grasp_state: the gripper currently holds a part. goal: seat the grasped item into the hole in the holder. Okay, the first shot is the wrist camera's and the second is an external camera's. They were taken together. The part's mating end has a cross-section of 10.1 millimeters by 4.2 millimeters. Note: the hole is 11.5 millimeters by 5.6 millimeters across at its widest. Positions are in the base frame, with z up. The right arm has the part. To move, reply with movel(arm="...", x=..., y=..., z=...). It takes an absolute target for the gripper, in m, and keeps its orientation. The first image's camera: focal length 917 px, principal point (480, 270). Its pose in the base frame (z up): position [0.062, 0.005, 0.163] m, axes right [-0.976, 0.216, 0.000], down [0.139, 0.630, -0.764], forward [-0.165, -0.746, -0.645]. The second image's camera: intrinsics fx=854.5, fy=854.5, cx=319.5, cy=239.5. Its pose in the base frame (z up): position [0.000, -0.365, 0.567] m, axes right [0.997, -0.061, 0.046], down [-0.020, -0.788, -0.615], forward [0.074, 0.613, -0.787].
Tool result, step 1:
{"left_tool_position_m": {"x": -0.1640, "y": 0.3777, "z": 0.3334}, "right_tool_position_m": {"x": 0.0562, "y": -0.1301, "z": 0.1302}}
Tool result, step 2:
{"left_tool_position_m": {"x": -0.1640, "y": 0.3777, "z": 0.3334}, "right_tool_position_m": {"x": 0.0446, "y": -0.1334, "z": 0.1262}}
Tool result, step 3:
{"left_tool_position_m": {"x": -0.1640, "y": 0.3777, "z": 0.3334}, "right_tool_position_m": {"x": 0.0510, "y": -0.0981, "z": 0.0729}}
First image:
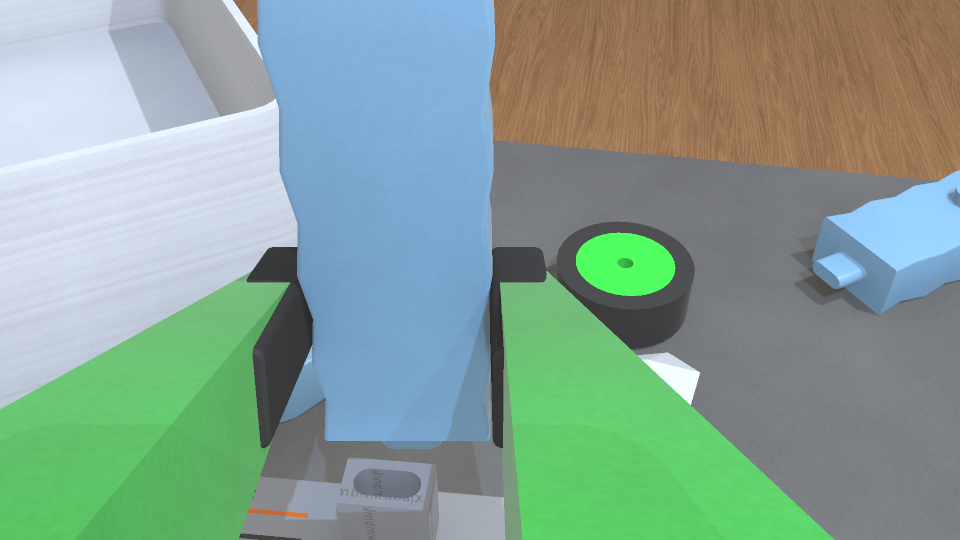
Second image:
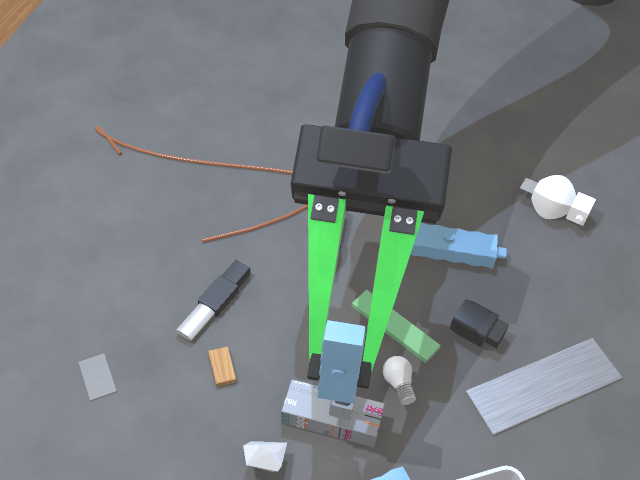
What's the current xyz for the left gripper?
{"x": -0.1640, "y": 0.3777, "z": 0.3334}
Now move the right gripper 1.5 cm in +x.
movel(arm="right", x=0.0660, y=-0.0981, z=0.0729)
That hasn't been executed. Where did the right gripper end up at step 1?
{"x": 0.0562, "y": -0.1301, "z": 0.1302}
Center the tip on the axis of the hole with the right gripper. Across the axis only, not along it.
movel(arm="right", x=0.0560, y=-0.0970, z=0.0729)
